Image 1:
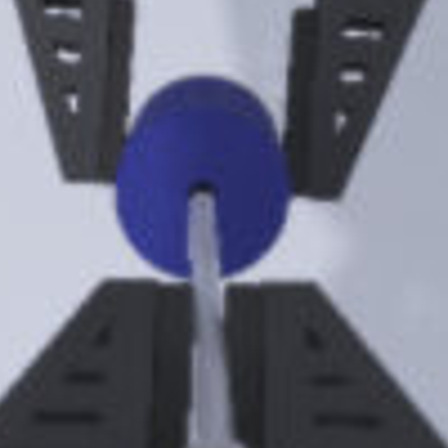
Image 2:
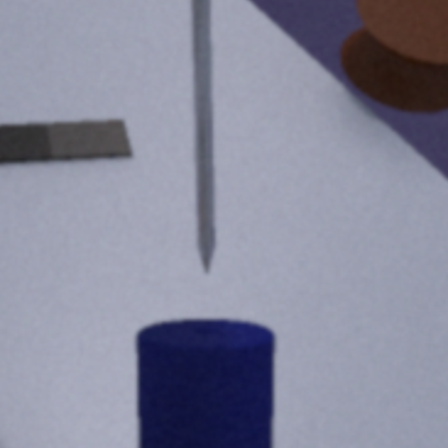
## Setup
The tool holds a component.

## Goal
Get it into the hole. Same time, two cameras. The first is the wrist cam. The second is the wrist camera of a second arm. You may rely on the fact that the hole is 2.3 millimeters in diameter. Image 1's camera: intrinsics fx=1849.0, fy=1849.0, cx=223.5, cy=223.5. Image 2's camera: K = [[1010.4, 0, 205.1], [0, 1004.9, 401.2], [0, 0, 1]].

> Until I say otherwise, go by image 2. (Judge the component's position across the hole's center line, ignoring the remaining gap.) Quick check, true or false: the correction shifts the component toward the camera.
False

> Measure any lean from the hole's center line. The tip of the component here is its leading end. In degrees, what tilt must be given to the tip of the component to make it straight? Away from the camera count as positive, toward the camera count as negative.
+2°
